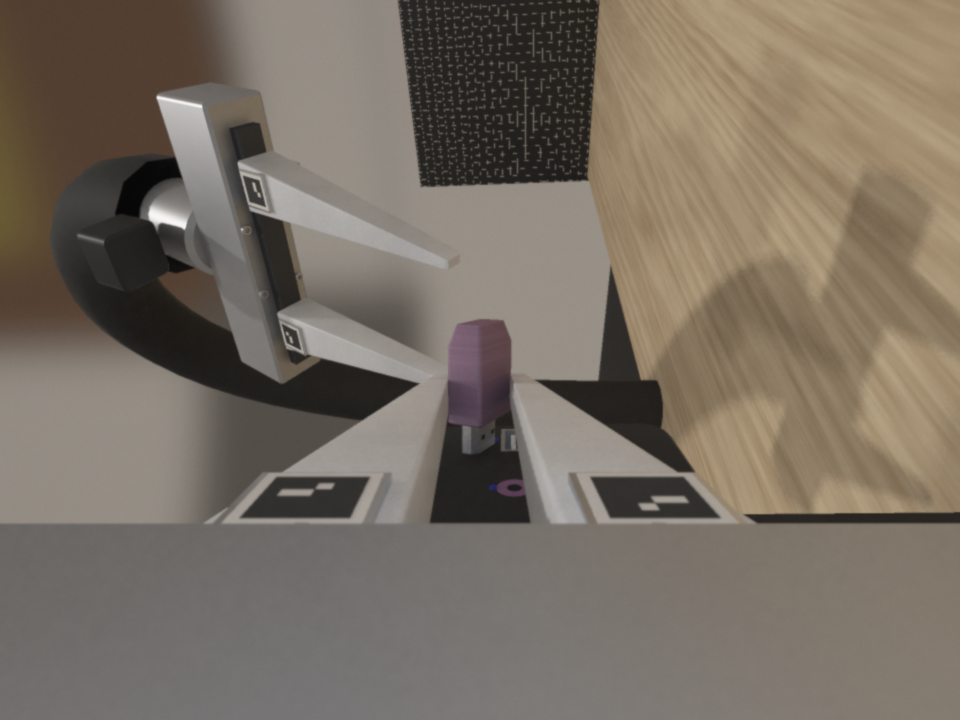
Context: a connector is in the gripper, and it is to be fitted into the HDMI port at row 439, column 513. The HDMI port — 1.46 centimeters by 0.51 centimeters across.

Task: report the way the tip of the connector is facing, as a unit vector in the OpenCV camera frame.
[0.00, 0.99, 0.17]
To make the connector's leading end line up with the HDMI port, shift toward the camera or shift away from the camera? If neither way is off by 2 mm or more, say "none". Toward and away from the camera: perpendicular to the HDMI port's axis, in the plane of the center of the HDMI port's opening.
Away
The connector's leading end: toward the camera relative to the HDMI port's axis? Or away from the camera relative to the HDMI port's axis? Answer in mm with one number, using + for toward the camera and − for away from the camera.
8.7
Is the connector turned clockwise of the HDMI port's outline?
Yes.
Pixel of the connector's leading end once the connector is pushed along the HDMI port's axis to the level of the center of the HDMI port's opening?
(481, 452)
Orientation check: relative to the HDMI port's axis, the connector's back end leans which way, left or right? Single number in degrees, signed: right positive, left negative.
2
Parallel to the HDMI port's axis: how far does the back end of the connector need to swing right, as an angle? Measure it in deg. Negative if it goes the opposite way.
-2
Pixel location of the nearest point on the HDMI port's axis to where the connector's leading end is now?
(513, 434)
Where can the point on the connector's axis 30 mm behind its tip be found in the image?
(480, 344)
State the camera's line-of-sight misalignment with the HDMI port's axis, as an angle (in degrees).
67 degrees
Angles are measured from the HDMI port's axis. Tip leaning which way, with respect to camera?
Toward the camera.
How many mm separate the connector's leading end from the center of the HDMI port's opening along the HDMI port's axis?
1.5 mm
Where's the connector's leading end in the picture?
(480, 447)
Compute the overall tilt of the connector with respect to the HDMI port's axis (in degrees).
5 degrees
